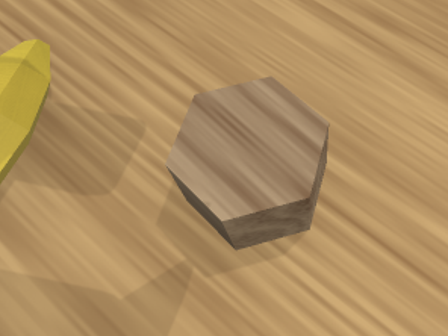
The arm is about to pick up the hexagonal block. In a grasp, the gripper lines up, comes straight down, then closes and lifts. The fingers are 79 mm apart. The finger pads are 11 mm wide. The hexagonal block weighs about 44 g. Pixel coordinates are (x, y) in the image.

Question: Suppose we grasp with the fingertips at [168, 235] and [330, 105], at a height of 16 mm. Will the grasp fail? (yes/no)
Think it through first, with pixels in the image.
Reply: Way in: clear.
The fingers overlap it by 17 mm from their tips.
Width at the pads: 51 mm
Once gripped, the pads press on it head-on.
Weight: about 44 g
Center of mass: [253, 163], 1 mm horizontally from the middle of where it's gripped
The pads can hold that.
Answer: no
